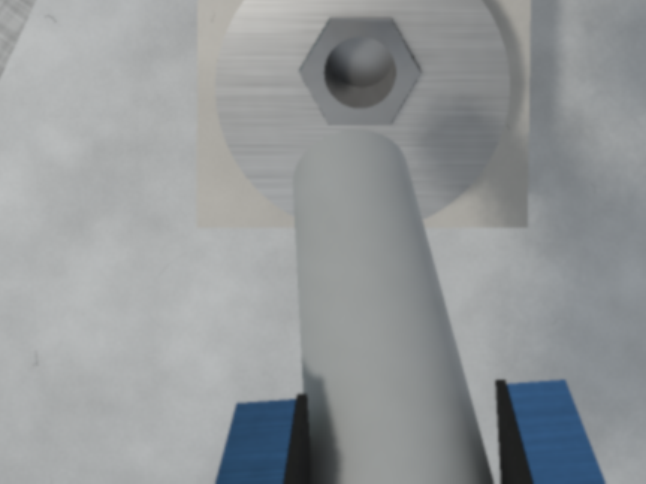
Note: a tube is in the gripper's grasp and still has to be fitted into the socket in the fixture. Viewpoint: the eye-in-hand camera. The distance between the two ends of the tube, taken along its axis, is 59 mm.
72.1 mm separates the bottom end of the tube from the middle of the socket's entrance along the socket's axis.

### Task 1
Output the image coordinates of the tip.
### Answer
[351, 178]
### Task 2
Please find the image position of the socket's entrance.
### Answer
[360, 72]
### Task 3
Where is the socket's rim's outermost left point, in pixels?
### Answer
[324, 72]
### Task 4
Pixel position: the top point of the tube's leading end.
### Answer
[353, 129]
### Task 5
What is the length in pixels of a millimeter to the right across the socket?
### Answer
4.0
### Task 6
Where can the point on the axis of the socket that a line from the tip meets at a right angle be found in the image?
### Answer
[351, 187]
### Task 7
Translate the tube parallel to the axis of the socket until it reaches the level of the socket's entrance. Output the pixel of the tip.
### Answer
[359, 67]
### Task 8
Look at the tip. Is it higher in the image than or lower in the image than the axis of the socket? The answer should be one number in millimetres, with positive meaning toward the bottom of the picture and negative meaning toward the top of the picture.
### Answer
-1.3
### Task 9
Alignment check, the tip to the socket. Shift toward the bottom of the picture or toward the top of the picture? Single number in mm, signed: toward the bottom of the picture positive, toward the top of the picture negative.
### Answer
1.3
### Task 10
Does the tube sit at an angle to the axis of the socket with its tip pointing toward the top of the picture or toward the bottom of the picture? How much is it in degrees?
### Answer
Up, 18 degrees
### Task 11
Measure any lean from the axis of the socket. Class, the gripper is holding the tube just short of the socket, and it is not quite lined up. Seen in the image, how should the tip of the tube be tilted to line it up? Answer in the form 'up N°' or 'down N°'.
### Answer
down 18°
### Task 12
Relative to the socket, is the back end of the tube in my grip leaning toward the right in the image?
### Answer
Yes
